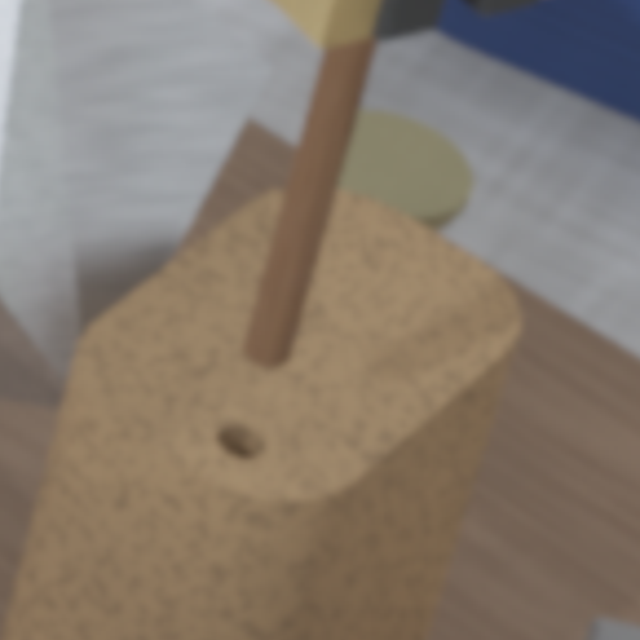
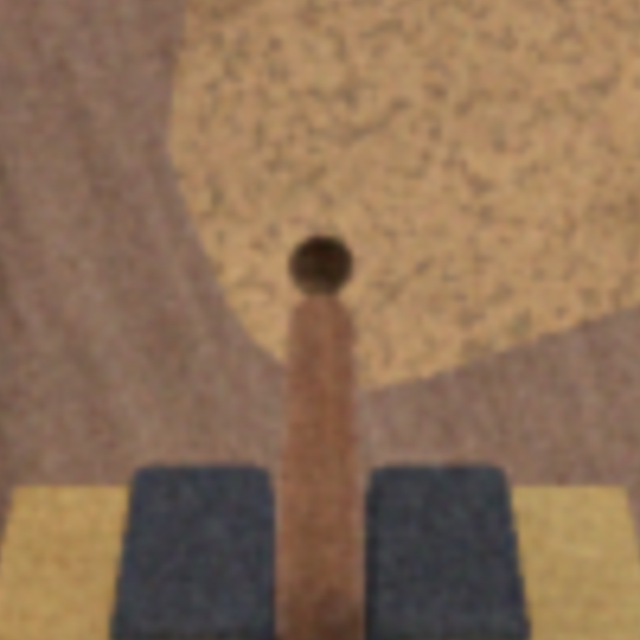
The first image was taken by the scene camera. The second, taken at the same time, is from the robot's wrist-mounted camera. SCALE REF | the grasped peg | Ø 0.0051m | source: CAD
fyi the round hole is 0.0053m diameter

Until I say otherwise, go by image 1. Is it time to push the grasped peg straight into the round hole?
Yes. It's lined up and straight, so guide it straight in.
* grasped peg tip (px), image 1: (265, 356)
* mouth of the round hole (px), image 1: (241, 442)
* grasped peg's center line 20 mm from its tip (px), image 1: (307, 203)
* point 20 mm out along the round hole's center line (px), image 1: (283, 291)
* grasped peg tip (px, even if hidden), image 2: (321, 323)
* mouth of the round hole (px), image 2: (321, 266)
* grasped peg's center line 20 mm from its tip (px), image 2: (321, 436)
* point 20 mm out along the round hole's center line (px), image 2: (321, 368)
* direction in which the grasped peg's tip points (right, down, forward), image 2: [0.00, -0.40, 0.92]
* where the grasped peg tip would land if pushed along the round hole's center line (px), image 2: (321, 267)
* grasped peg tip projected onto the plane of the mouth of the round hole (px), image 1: (241, 442)
